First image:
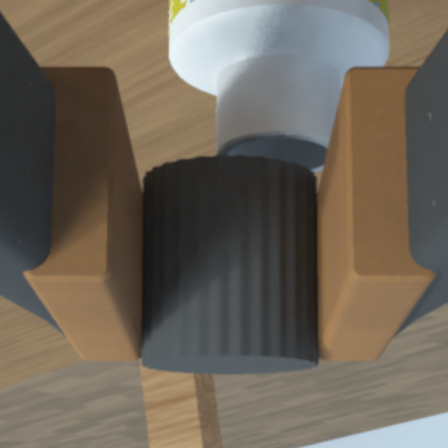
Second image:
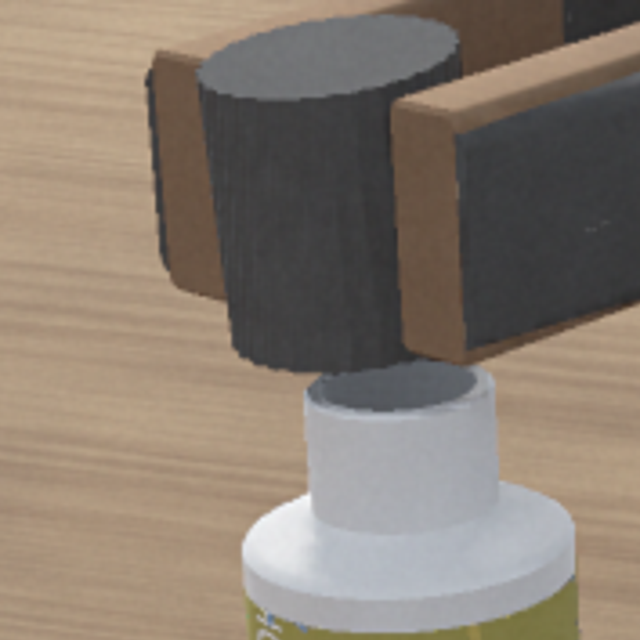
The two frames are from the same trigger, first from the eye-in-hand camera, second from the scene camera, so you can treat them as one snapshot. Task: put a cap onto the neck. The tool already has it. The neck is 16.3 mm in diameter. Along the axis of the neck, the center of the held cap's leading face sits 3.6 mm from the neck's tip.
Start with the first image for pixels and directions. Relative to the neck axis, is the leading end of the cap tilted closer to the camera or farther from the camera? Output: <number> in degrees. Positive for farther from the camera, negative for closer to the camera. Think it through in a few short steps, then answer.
If it were straight, the cap would be seen about 71° from end-on
It's seen about 75° from end-on
Its back end leans 75 - 71 = 4° farther from the camera, so its leading end points closer to the camera
Answer: -4
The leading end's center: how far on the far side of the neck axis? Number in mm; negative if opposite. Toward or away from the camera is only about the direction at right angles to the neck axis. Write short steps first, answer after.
The first image: leading end at (230,179), neck at (279,156)
The second image: leading end at (359,326), neck at (398,385)
Let g be the gap along the axis, d the offset away from the first image's camera, and s the offset to the right in the first image
s ≈ -6.4 mm
In the first image it looks 2.8 mm out along the axis: 0.94 g + 0.35 d + 0.01 s = 2.8
In the second image it looks -3.1 mm across the axis (right is positive): -0.73 d + 0.68 s = -3.1
Solving: g = 3.7 mm, d = -1.7 mm
Answer: -1.7
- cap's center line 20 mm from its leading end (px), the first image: (229,335)
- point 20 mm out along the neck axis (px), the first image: (280,307)
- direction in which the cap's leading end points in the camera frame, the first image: [0.00, -0.99, 0.12]
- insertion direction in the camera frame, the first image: [0.00, -0.98, 0.19]
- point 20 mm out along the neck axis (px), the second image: (385,154)
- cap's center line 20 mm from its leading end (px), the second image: (332,100)
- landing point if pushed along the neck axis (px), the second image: (361,366)
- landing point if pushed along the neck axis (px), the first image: (230,152)
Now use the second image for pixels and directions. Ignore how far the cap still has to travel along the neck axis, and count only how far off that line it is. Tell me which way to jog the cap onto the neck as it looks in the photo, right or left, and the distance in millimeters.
Right, 3.1 millimeters
